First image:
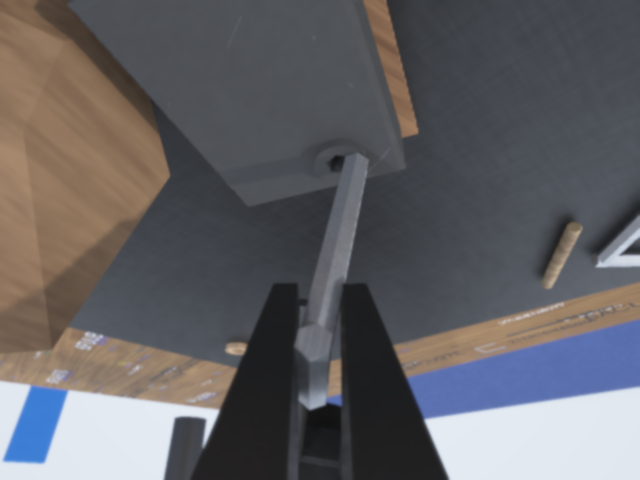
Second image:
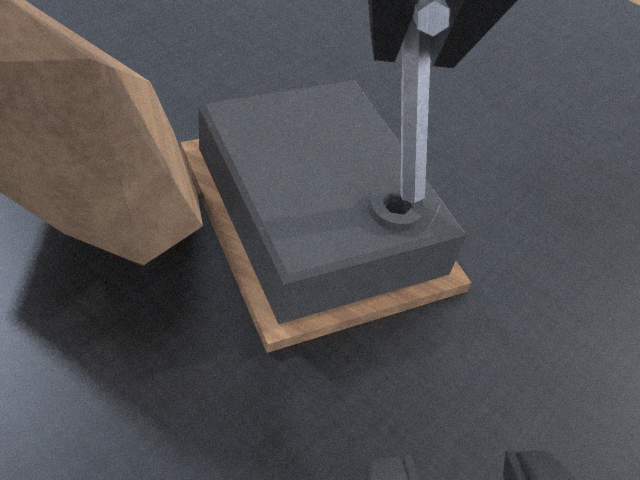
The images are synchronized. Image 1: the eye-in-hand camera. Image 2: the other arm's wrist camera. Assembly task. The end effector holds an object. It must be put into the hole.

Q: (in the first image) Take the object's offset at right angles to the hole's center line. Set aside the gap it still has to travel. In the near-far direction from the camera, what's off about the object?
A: It's too near the camera.

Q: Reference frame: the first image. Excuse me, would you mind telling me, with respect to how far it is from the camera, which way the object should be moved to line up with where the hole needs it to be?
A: Farther from the camera

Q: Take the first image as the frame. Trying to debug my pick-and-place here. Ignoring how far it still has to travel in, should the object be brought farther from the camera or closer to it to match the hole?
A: Farther

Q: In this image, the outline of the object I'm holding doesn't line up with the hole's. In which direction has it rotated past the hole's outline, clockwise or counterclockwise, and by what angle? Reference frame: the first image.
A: Clockwise, 22°.

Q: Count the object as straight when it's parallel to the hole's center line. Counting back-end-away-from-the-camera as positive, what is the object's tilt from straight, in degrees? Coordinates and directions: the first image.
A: -11 degrees

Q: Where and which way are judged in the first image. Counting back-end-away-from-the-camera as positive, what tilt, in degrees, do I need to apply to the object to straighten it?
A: 11 degrees

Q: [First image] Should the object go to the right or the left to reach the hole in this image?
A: The left

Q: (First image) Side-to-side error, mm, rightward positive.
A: 4.7 mm

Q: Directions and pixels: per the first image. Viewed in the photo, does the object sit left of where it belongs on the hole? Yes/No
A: No

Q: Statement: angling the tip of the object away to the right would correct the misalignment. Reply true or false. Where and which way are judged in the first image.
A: false

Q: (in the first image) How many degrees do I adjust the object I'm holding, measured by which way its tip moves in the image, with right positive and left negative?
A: -10°

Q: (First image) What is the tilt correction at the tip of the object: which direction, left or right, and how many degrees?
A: Left, 10°
